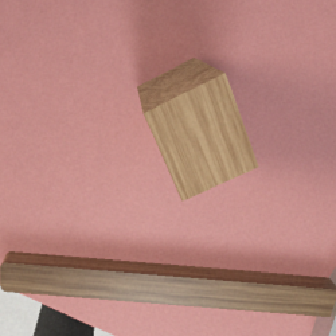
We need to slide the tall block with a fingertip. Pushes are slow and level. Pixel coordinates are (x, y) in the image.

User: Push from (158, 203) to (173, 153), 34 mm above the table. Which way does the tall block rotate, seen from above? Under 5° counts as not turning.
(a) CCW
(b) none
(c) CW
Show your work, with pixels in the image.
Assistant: In the image, it goes mostly up.
The center of mass is at (188, 120). Projected to the push's height, it's at (185, 116).
The push's line passes through the center of mass.
Pushing up, through the center of mass, slides it with almost no turn.
Answer: b
